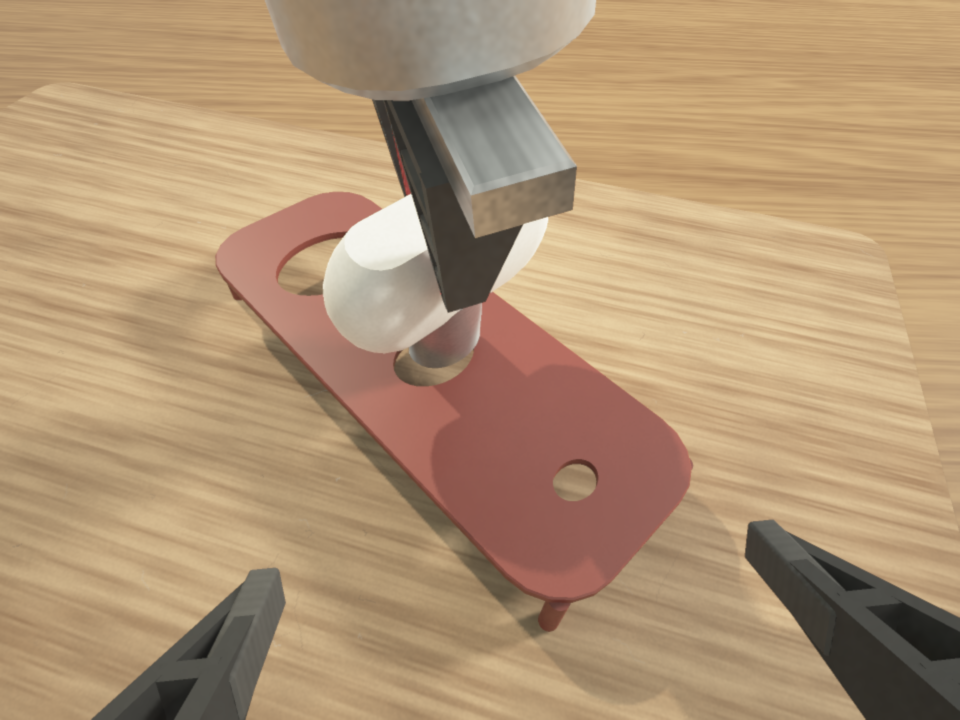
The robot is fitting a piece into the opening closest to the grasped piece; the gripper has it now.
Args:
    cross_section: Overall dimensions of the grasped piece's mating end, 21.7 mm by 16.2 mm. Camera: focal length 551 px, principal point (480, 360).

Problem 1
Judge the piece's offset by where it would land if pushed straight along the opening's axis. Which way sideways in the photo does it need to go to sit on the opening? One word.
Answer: left
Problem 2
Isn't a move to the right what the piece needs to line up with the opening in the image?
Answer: No
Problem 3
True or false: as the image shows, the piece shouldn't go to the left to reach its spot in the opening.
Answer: False
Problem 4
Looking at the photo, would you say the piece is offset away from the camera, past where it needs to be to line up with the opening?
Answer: Yes
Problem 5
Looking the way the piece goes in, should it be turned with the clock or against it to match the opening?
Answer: Against it
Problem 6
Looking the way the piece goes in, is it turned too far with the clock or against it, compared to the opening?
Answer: With it
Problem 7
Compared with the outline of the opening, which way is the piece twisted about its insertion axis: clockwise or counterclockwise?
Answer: It's twisted clockwise.
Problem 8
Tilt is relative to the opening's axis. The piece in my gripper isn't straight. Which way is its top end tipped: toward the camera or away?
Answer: Toward the camera.
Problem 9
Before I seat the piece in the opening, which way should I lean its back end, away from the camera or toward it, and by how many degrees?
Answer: Away from the camera, by 8 degrees.
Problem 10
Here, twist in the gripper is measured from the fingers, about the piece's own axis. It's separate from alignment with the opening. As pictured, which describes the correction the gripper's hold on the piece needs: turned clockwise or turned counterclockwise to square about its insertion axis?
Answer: It needs to be turned clockwise.
